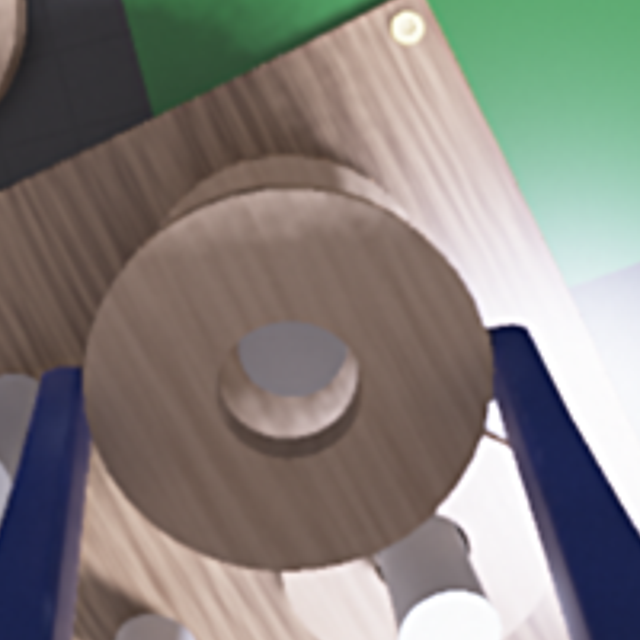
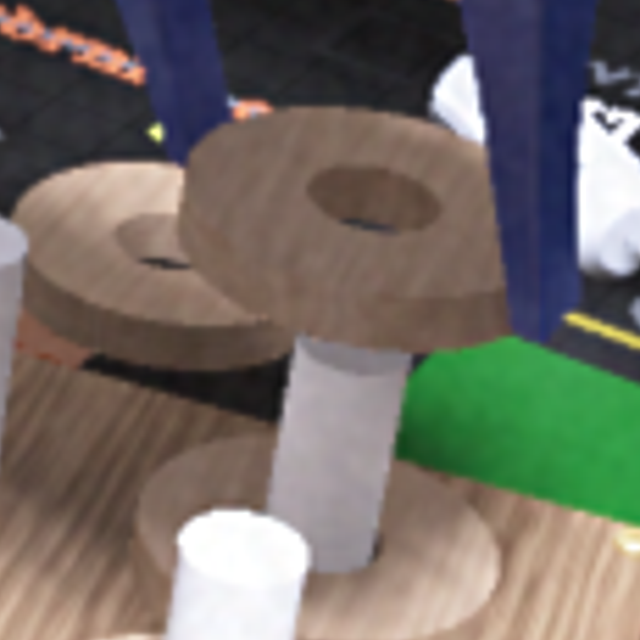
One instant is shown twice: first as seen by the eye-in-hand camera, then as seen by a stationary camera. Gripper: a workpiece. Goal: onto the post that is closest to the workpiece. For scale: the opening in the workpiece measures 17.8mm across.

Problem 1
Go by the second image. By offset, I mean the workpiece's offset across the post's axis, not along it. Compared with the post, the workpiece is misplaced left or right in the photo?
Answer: Left
